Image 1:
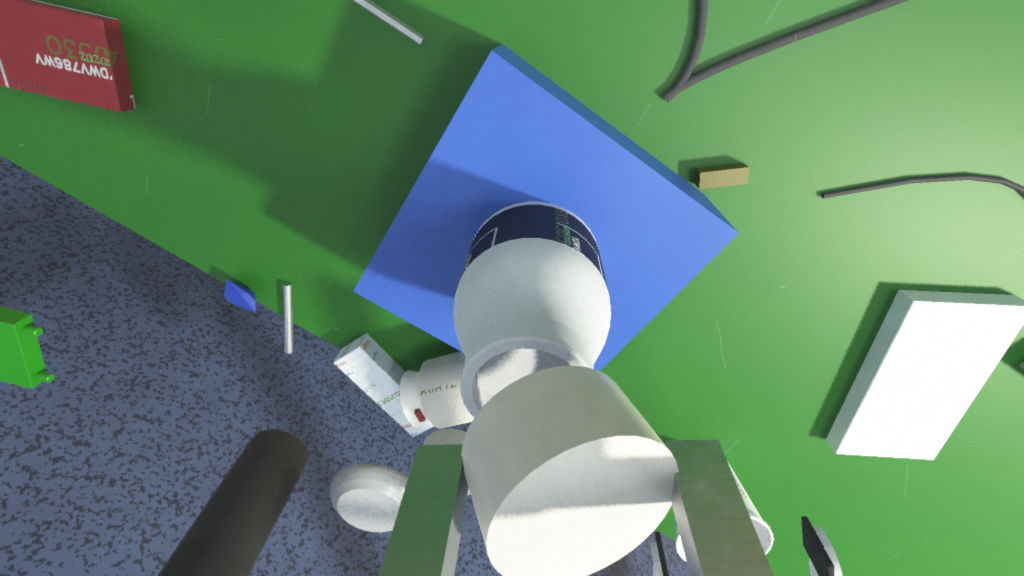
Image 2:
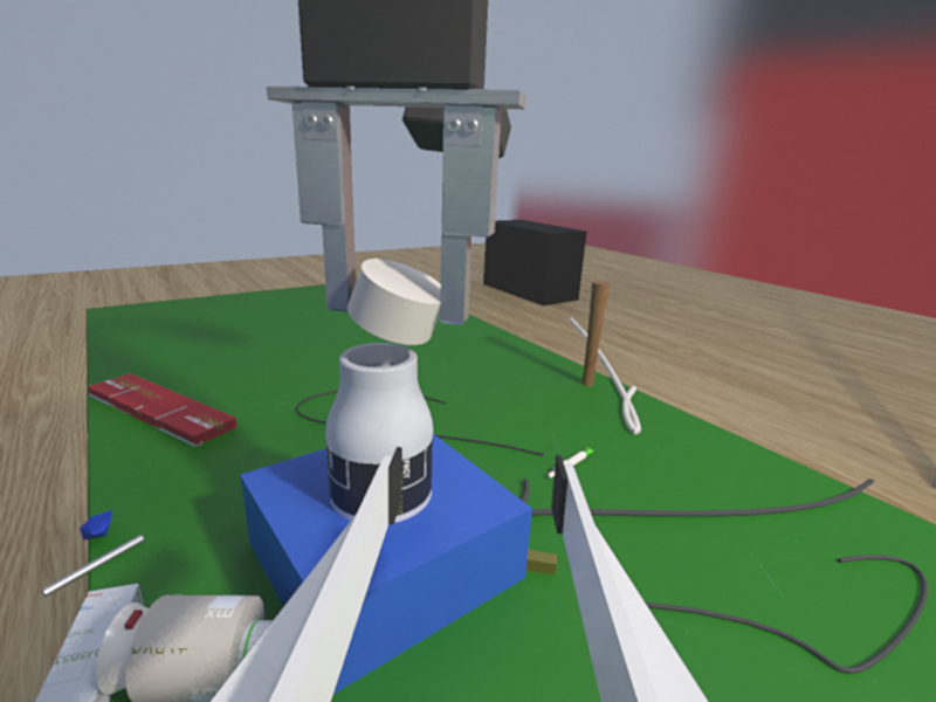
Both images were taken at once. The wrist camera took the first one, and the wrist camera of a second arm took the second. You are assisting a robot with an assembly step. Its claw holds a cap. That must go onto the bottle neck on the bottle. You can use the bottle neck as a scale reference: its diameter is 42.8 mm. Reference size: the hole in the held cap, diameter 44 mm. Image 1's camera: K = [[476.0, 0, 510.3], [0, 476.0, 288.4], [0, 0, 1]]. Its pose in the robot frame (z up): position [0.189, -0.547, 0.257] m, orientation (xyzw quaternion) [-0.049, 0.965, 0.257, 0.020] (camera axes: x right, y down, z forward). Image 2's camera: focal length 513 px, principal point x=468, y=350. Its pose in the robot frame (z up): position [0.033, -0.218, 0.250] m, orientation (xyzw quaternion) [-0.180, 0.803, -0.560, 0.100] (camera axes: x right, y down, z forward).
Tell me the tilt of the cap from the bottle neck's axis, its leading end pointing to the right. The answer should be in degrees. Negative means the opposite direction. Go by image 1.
-21
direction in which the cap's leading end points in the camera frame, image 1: [-0.30, -0.45, 0.84]
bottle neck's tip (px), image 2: x=378, y=355
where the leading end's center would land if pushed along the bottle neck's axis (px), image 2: x=390, y=355
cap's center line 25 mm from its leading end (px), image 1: x=587, y=515
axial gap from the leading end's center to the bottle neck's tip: 20 mm
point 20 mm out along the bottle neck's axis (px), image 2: x=377, y=321
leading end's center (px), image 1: x=547, y=436
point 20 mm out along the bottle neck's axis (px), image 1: x=524, y=443
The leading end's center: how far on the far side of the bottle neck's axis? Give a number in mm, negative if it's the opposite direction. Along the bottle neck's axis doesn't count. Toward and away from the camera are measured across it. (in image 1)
-3
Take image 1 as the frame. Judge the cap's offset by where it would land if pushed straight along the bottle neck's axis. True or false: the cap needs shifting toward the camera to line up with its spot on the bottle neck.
False
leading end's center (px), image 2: x=390, y=320
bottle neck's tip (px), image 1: x=527, y=393
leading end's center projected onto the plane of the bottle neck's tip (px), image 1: x=546, y=386
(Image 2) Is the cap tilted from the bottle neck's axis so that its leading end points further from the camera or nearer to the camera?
further
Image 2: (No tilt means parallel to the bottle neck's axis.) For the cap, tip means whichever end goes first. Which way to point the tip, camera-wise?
Toward the camera.
